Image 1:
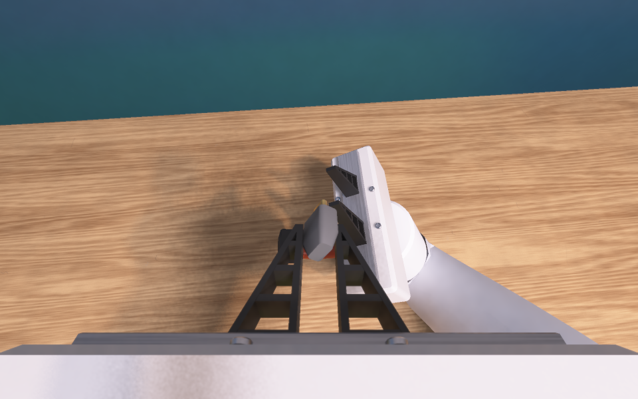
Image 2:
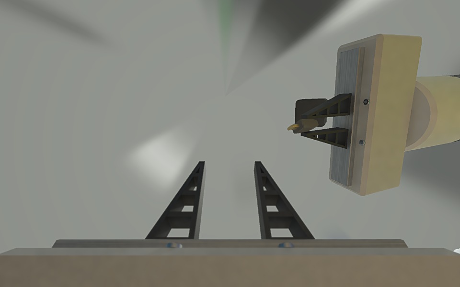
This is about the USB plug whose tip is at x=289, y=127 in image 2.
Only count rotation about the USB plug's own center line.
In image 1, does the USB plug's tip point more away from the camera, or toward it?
Away
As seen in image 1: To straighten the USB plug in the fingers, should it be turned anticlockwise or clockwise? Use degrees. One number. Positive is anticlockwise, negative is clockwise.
30
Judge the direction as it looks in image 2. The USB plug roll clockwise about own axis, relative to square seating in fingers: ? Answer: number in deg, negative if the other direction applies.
-30
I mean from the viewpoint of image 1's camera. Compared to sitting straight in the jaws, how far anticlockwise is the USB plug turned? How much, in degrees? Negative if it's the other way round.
-30
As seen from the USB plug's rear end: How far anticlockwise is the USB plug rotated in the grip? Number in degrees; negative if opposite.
-30
